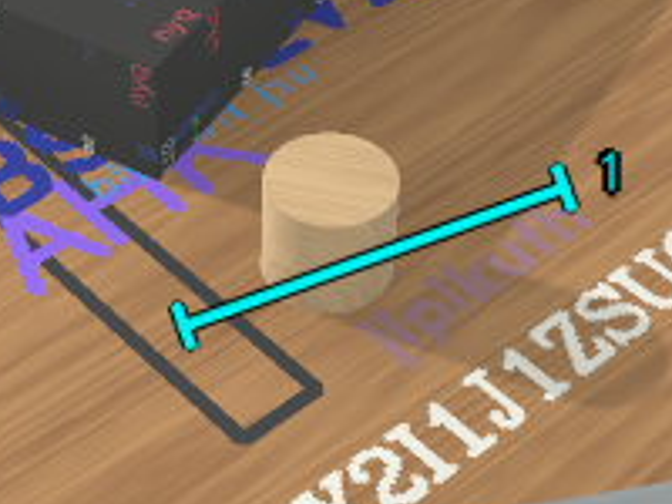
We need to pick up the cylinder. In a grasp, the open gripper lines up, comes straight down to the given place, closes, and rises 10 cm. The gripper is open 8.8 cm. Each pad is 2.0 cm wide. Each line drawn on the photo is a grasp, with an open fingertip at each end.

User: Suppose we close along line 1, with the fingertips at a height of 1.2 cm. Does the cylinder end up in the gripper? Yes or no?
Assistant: Yes
